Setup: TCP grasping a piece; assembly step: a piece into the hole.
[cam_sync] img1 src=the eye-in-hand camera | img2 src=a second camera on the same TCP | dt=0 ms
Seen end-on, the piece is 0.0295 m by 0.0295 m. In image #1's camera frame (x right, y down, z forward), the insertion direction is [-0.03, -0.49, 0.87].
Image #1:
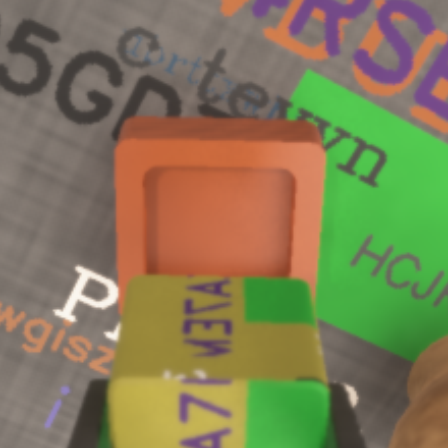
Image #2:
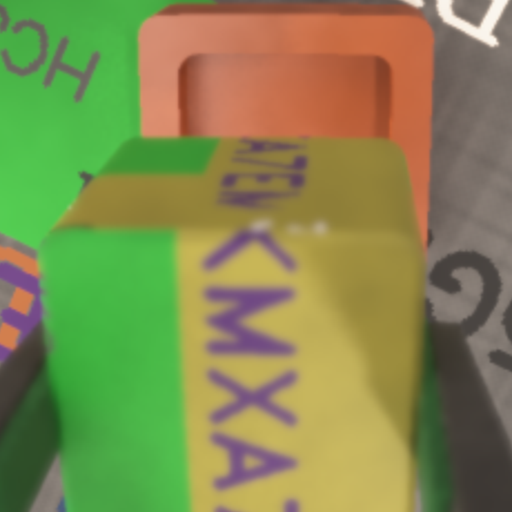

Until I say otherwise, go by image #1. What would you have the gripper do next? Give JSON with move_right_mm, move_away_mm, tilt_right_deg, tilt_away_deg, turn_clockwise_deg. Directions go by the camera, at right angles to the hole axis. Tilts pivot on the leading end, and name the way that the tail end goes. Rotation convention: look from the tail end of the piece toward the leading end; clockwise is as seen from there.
{"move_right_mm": 0.2, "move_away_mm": 0.2, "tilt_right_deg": 0, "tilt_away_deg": 0, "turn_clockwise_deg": 0}

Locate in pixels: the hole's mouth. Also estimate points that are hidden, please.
(218, 236)

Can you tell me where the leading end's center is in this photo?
(217, 353)

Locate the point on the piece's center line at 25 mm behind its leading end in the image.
(217, 445)

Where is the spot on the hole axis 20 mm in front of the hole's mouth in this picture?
(218, 281)

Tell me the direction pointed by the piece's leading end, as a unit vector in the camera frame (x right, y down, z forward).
[-0.03, -0.49, 0.87]

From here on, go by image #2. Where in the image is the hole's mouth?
(285, 158)

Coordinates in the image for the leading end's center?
(261, 272)

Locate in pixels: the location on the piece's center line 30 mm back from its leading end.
(232, 408)

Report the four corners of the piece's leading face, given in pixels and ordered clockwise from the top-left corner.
(122, 141), (398, 143), (391, 392), (138, 388)

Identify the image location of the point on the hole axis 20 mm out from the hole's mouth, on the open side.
(275, 198)

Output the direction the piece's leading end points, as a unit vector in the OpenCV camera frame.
[0.00, -0.33, 0.94]

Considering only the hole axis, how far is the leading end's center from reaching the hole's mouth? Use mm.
46 mm

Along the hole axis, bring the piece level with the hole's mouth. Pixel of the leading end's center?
(286, 160)

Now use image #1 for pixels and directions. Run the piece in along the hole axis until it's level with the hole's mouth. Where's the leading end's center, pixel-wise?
(217, 235)
